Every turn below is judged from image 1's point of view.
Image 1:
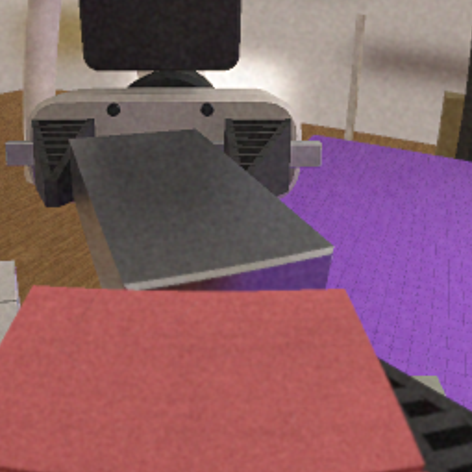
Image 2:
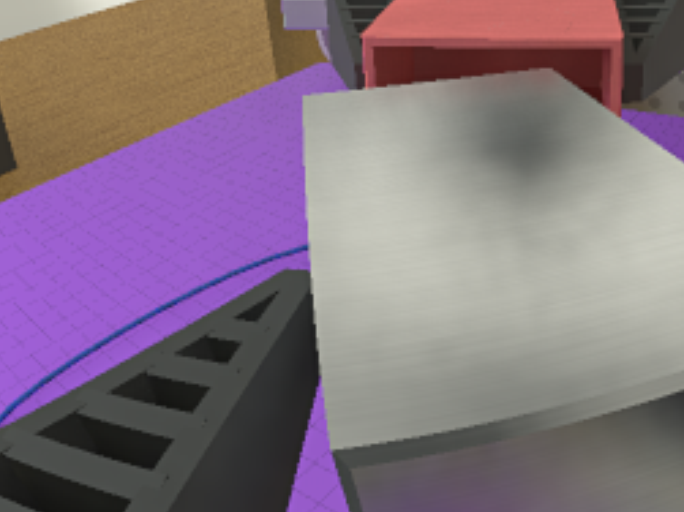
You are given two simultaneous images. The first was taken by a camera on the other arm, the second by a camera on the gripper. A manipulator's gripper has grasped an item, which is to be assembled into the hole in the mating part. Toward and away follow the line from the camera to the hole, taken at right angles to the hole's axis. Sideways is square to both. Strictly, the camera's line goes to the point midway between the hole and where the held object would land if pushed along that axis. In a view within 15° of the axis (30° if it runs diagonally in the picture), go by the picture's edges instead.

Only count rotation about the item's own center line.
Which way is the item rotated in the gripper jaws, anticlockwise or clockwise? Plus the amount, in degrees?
clockwise, 2°
